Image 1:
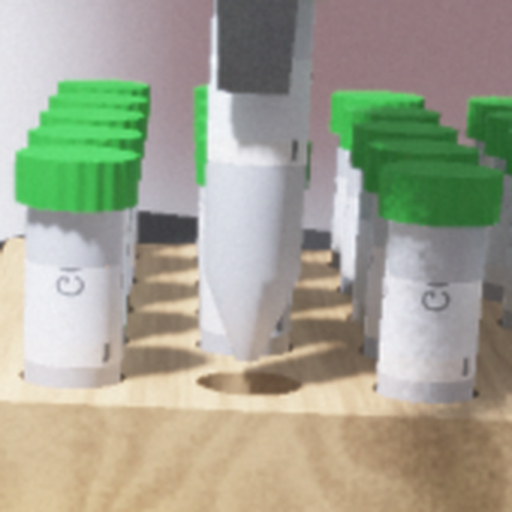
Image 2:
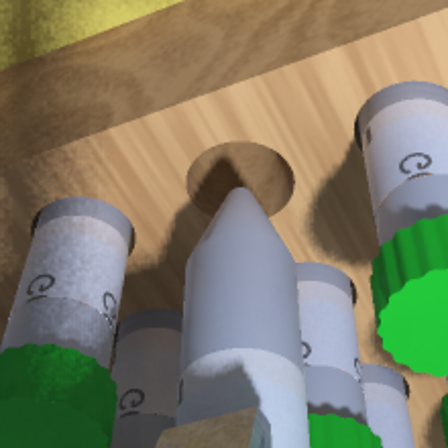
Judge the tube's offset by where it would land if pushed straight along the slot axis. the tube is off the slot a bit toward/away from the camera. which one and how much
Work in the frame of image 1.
toward, 1 mm
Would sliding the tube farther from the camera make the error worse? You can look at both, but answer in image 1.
No
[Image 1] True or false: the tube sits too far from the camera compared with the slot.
False
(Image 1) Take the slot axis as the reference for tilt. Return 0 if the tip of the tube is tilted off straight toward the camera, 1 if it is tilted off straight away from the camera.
0
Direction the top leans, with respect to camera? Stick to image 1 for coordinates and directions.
Away from the camera.
